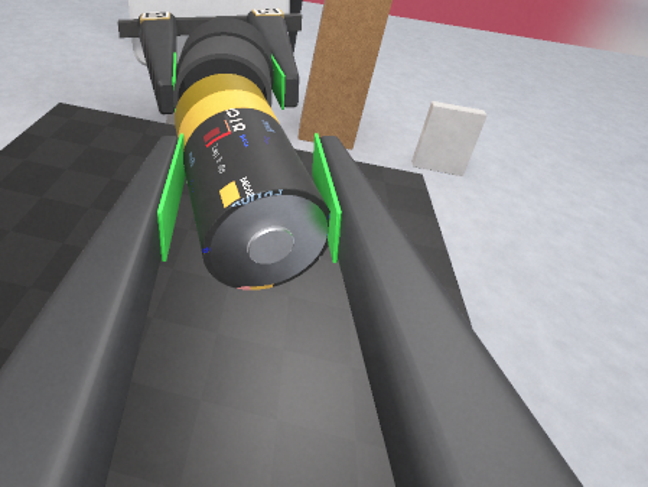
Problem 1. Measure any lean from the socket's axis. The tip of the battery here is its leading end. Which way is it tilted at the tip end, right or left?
left

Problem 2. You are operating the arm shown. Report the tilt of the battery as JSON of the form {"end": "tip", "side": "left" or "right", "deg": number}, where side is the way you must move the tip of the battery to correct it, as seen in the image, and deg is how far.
{"end": "tip", "side": "right", "deg": 14}
